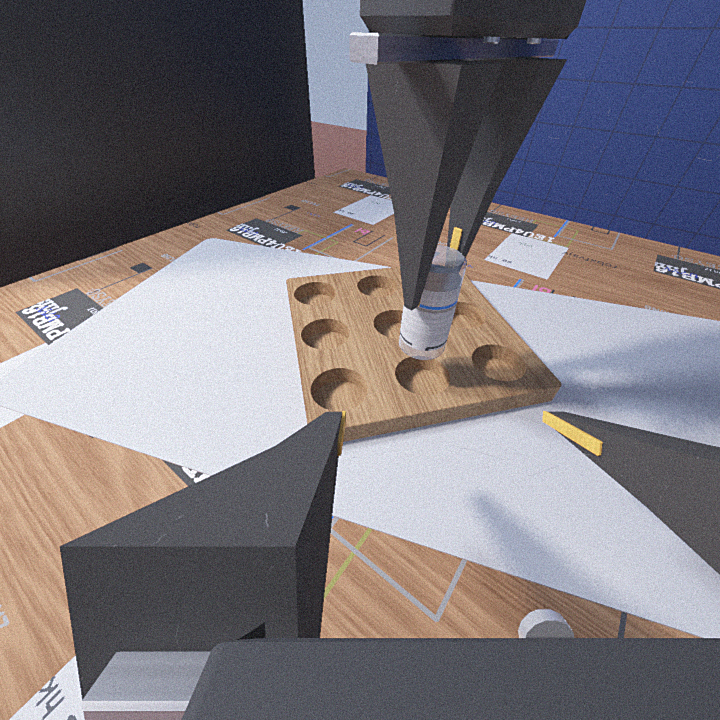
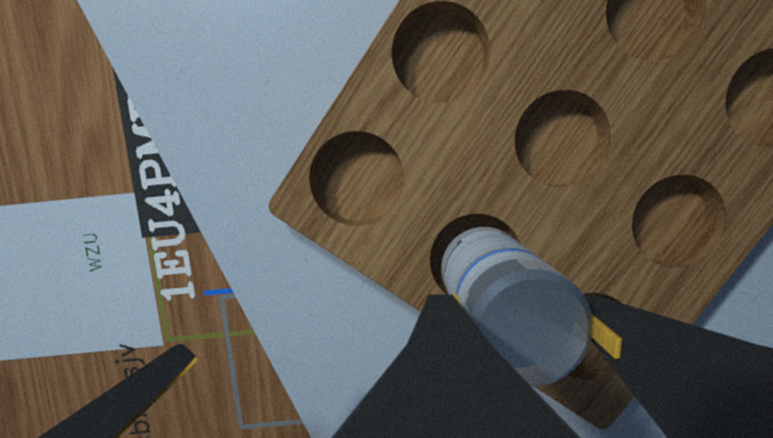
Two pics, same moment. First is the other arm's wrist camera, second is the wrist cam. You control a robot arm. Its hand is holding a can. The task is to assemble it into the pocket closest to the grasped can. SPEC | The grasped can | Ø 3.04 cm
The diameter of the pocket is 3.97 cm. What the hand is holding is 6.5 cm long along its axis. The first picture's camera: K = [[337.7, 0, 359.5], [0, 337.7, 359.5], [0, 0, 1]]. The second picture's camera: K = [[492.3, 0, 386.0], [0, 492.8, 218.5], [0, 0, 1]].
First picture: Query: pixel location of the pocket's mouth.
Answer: x=422, y=374
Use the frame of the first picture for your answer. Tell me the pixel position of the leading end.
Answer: x=421, y=346
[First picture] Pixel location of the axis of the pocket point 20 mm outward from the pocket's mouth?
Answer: x=426, y=354
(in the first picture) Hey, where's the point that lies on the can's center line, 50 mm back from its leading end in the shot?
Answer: x=434, y=280
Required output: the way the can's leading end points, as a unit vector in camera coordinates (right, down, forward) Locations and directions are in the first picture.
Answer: [-0.02, 0.72, 0.69]
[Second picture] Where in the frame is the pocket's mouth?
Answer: x=476, y=259
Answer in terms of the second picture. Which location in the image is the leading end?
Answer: x=481, y=266
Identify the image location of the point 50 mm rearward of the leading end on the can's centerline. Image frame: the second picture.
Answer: x=517, y=311
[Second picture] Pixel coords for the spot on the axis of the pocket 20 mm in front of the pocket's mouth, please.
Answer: x=485, y=271
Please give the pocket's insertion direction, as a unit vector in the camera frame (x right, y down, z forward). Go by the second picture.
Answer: [0.00, -0.14, 0.99]
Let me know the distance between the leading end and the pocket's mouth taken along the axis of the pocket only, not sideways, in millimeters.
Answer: 26.7 mm
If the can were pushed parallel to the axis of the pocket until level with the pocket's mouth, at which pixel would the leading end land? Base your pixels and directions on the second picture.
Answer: x=470, y=251
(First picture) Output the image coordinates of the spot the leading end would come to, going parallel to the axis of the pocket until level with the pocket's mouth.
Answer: x=416, y=373
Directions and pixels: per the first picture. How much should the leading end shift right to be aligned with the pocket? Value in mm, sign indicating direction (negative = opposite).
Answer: 4.4
